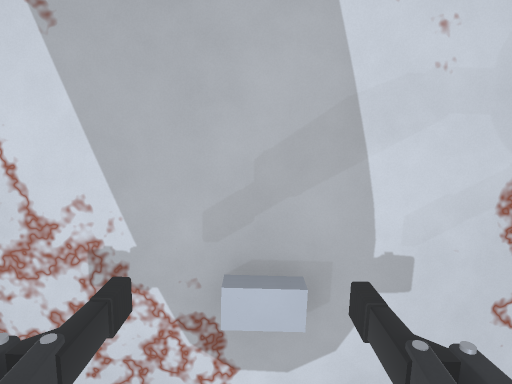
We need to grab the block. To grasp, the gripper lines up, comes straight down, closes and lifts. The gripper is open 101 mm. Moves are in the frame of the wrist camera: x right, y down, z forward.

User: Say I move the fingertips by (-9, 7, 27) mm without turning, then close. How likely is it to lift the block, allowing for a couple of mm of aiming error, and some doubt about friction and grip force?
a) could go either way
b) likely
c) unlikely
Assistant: b
